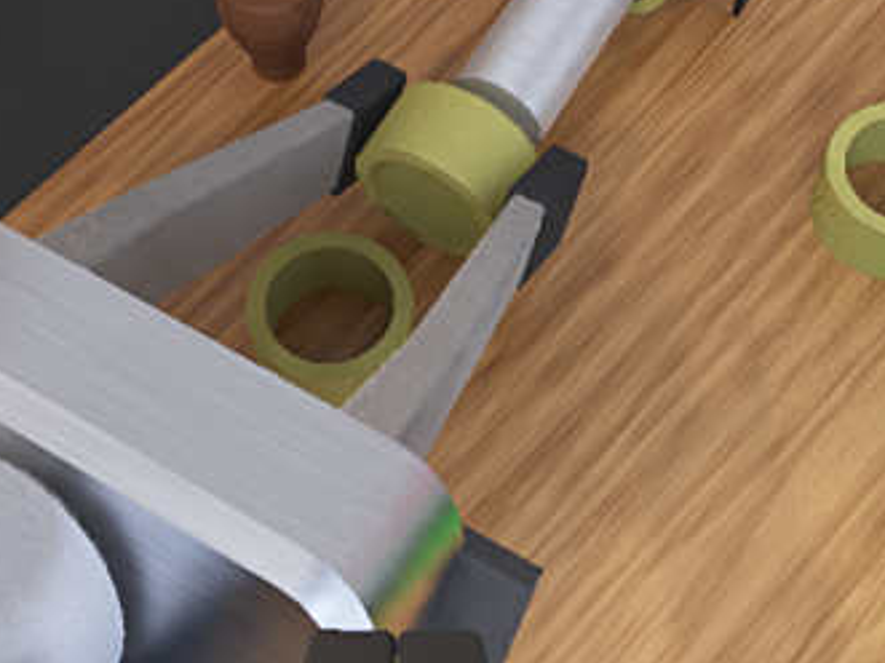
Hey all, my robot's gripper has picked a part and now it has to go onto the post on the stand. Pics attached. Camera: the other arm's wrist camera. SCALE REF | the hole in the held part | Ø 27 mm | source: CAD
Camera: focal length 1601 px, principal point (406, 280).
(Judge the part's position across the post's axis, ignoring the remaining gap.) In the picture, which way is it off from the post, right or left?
left
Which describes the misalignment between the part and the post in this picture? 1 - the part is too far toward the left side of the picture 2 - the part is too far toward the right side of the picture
1
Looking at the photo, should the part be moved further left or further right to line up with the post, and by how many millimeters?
Further right, 1.5 mm
